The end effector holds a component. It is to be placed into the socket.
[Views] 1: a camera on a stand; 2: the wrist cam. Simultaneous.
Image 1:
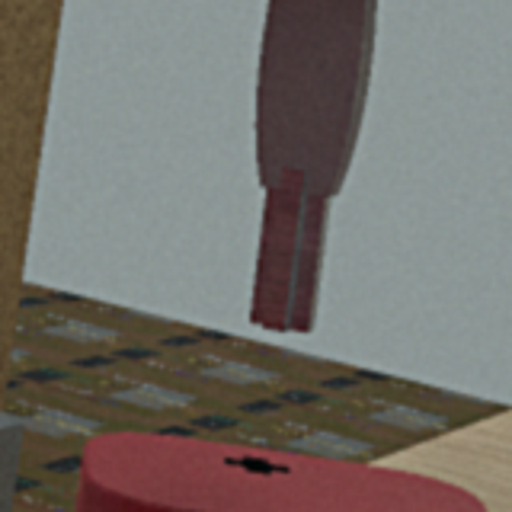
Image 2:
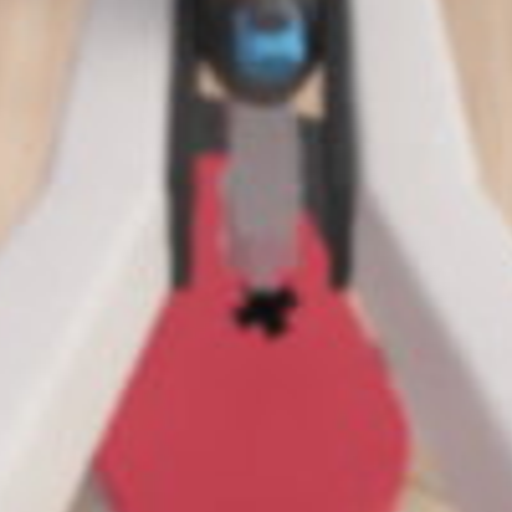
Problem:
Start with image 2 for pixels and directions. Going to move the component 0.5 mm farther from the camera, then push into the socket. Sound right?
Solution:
Not yet. Roll the component 20.3 deg counterclockwise, as seen from its upper end. Then make that move, and slide it straight in.
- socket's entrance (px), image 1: [257, 465]
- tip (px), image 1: [281, 327]
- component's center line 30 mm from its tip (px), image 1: [313, 78]
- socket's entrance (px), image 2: [265, 307]
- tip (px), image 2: [259, 258]
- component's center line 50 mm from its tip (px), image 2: [260, 21]
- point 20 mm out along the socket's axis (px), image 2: [264, 244]
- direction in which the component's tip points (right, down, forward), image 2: [0.00, 0.51, 0.86]
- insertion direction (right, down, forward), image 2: [0.01, 0.48, 0.87]
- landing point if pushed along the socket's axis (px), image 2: [261, 311]
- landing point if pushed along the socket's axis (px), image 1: [259, 467]
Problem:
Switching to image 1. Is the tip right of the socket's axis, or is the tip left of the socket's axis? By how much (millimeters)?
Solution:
right, 0.3 mm
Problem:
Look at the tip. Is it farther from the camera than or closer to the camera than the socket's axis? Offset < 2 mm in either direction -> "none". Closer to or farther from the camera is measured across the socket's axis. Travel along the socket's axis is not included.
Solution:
none
